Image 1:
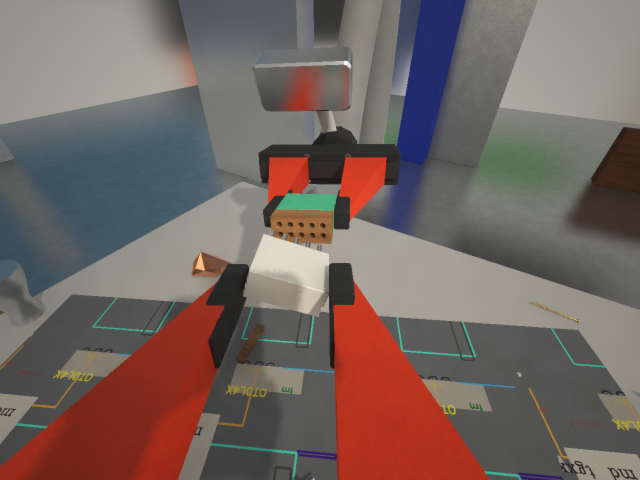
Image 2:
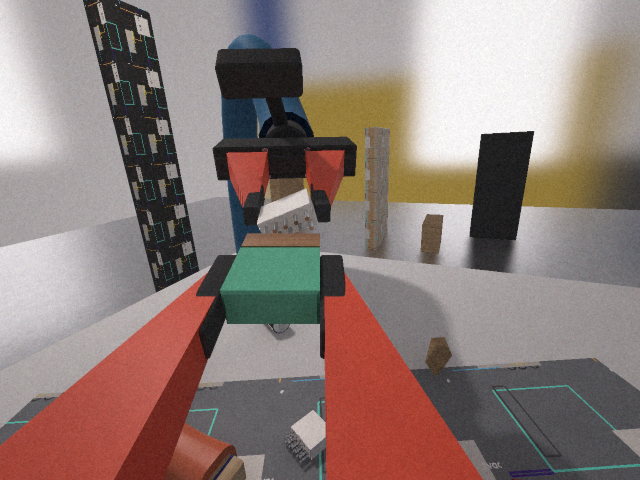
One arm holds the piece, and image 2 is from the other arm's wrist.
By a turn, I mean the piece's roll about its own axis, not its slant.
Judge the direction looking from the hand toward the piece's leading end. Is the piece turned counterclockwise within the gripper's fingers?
No
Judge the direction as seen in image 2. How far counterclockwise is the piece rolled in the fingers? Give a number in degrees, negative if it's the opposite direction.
21
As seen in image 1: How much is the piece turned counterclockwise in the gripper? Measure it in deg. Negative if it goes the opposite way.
-21
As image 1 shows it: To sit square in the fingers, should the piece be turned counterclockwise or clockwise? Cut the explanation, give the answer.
Counterclockwise
